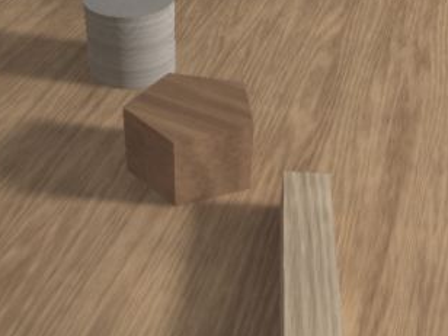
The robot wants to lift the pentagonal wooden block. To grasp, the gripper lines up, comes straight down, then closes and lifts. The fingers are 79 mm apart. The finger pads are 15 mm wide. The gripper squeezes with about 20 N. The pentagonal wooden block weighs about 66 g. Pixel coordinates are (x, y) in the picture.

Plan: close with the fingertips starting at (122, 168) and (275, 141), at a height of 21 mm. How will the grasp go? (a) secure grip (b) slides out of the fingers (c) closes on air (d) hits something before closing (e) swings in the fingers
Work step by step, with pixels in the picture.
Way in: clear.
The fingers overlap it by 18 mm from their tips.
Width at the pads: 51 mm
Once gripped, the pads press on it about 20° from head-on.
Weight: about 66 g
Center of mass: (192, 137), 18 mm horizontally from the middle of where it's gripped
The pads can hold that.
Answer: a
